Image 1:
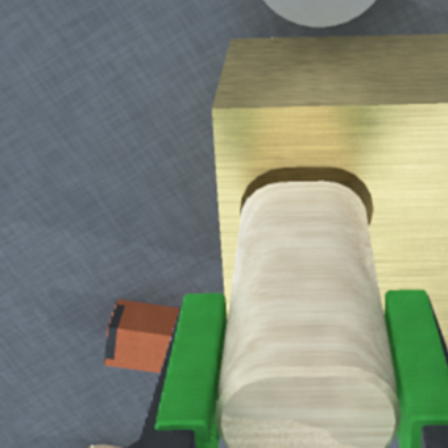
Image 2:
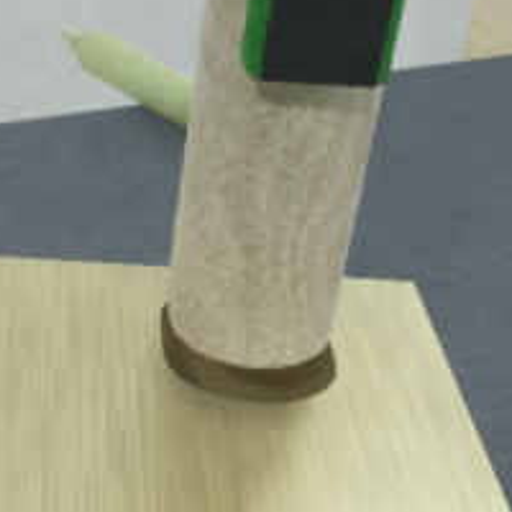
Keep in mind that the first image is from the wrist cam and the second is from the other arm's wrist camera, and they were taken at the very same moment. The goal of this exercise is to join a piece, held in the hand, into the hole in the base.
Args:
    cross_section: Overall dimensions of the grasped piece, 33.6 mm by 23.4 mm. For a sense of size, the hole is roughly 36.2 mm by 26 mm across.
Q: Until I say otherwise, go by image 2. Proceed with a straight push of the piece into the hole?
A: Yes. It's lined up and straight, so slide it straight in.
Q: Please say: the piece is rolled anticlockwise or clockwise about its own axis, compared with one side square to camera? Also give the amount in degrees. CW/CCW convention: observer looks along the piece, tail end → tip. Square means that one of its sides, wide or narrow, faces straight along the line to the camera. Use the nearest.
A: Anticlockwise, 10 deg
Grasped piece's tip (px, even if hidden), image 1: (303, 219)
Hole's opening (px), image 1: (306, 210)
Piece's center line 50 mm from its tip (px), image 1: (306, 337)
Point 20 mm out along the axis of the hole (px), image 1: (307, 249)
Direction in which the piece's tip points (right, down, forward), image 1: [0.00, -0.39, 0.92]
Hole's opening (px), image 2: (246, 340)
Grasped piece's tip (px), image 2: (244, 316)
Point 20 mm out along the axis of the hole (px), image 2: (267, 217)
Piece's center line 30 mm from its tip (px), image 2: (278, 122)
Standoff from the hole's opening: 3.6 mm
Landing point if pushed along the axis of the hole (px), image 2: (241, 337)
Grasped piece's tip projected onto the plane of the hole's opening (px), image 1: (303, 212)
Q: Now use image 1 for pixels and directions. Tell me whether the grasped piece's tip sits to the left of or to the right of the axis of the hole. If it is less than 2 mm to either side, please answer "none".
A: none
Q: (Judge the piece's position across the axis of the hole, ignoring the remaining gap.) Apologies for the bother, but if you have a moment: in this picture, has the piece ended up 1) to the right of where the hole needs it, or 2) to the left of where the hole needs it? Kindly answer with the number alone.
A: 2
